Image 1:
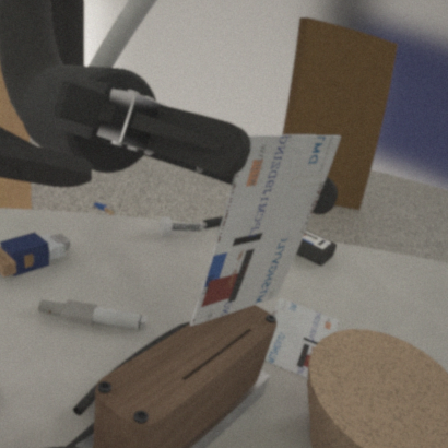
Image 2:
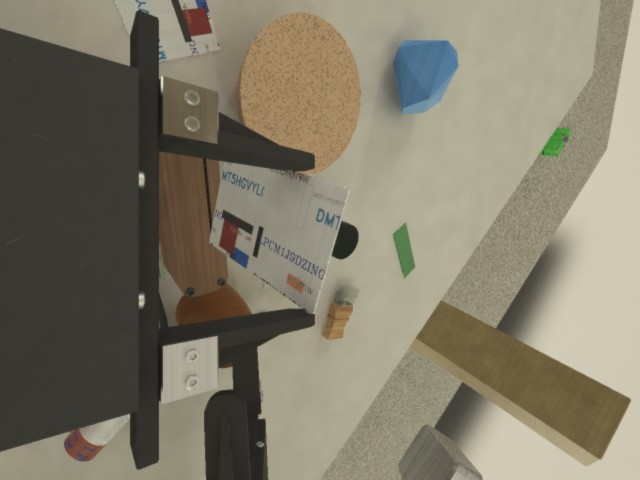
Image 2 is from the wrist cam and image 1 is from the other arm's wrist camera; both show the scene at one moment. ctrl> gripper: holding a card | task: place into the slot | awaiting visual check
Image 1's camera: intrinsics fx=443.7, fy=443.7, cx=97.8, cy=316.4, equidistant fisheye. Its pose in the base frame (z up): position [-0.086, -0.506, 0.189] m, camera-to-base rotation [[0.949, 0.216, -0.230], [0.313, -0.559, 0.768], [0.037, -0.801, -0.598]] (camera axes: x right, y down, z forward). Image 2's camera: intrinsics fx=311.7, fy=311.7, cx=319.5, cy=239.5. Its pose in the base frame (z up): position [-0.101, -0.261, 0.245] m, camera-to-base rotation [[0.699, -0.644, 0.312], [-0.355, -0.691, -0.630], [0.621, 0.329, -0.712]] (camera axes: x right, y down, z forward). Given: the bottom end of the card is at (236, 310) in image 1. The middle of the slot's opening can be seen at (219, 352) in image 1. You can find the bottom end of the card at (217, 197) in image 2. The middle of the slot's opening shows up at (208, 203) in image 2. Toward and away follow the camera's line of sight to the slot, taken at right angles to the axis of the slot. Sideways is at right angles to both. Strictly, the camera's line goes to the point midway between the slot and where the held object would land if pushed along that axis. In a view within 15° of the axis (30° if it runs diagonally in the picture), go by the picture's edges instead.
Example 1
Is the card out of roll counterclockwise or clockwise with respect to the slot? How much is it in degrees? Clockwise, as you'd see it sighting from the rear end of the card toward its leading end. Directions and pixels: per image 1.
clockwise, 15°
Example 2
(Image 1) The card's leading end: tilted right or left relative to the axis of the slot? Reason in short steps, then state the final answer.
Leading end at (236, 310)
50 mm back along its center line: (271, 218)
If it were straight, that would be at (261, 209)
The difference has a component of 11.9 px right
At about 2.48 px/mm, that's 11.9 / 2.48 = 4.8 mm
Its rear end leans asin(4.8 / 50) = 6° that way, so its leading end points left
Final answer: left
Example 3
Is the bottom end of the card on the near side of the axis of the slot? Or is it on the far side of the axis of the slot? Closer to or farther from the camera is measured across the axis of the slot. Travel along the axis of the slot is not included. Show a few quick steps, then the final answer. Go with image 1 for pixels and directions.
Image 1: leading end at (236, 310), slot at (219, 352)
Image 2: leading end at (217, 197), slot at (208, 203)
Let g be the gap along the axis, d the offset away from image 1's camera, and s the offset to the right in image 1
s ≈ 2.6 mm
In image 1 it looks 20.6 mm out along the axis: 0.78 g + 0.63 d = 20.6
In image 2 it looks 2.0 mm out along the axis: 0.42 g - 0.84 d + 0.35 s = 2.0
Solving: g = 19.6 mm, d = 8.5 mm
Final answer: far side
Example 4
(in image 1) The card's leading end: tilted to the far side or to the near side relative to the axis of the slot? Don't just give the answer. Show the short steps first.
If it were straight, the card would be seen about 57° from end-on
It's seen about 51° from end-on
Its rear end leans 57 - 51 = 6° to the near side, so its leading end points to the far side
Final answer: far side
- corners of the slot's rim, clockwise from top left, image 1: (182, 377), (248, 328), (251, 330), (185, 380)
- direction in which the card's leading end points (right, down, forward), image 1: [-0.08, 0.71, 0.70]
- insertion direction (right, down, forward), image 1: [-0.04, 0.80, 0.60]
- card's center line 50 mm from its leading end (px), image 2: (273, 226)
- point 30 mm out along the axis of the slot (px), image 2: (228, 217)
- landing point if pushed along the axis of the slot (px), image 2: (205, 190)
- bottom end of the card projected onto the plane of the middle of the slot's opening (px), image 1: (228, 343)
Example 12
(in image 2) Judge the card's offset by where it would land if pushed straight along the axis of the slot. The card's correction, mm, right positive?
0.9 mm
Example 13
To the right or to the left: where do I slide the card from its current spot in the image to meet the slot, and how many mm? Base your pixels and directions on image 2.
To the right, 0.9 mm
